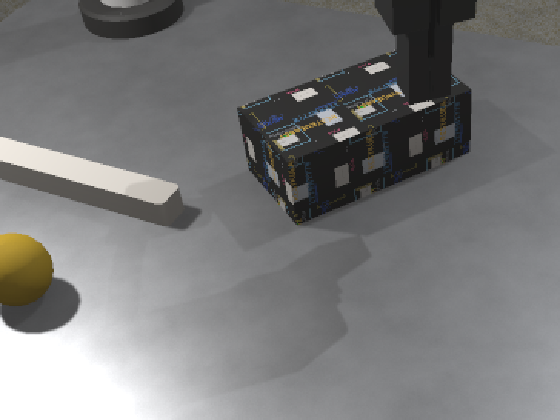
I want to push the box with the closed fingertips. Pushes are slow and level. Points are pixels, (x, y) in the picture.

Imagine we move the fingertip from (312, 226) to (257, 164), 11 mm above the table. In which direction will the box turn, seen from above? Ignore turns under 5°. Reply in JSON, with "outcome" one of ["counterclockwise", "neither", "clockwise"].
{"outcome": "clockwise"}
